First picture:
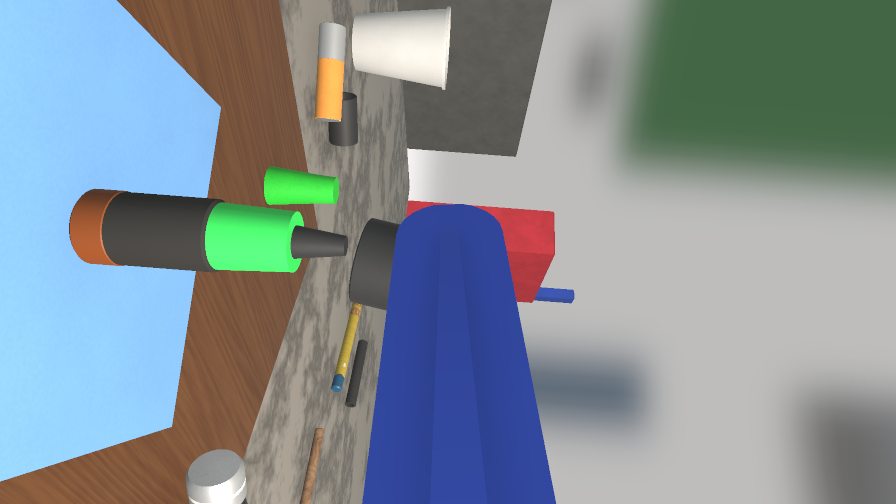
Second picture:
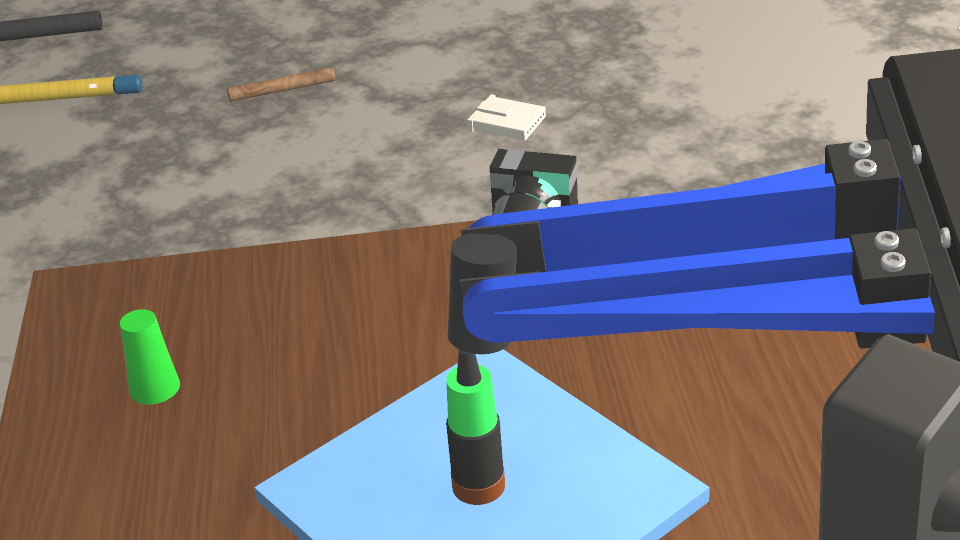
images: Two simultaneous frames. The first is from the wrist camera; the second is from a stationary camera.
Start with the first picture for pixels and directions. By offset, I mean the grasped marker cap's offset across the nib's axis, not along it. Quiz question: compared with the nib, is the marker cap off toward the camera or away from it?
Toward it
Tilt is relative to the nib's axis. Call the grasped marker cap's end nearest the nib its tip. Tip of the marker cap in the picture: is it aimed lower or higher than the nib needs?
higher
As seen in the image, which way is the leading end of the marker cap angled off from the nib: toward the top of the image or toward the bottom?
top
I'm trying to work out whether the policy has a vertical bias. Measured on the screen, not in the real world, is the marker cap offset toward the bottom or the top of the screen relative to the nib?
Bottom
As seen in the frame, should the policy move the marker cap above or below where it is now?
Above
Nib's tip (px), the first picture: [345, 245]
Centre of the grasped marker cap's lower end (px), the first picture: [361, 259]
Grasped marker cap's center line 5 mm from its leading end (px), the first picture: [385, 265]
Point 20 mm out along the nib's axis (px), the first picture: [441, 253]
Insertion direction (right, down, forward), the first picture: [-1.00, -0.08, 0.01]
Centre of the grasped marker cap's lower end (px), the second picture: [479, 337]
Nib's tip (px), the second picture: [466, 349]
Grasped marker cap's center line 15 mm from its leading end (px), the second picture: [481, 290]
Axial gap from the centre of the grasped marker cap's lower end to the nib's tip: 4 mm
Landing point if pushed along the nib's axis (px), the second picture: [480, 348]
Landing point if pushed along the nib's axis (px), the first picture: [342, 258]
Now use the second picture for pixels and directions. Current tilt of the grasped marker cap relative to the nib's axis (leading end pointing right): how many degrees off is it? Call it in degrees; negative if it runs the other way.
-6
